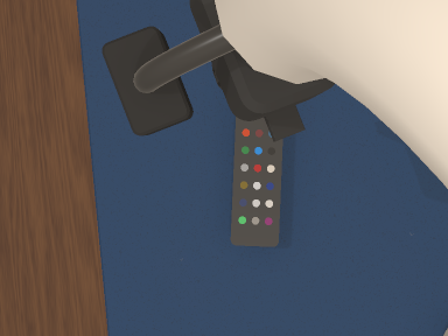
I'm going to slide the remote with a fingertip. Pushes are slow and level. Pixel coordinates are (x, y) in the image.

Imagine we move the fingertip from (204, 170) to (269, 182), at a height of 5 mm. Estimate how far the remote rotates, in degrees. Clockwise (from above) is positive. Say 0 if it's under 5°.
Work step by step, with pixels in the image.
In the image, it goes mostly right.
The center of mass is at (258, 154).
The push's line passes below the center of mass.
Pushing right, below the center of mass, turns it counterclockwise.
Answer: -31
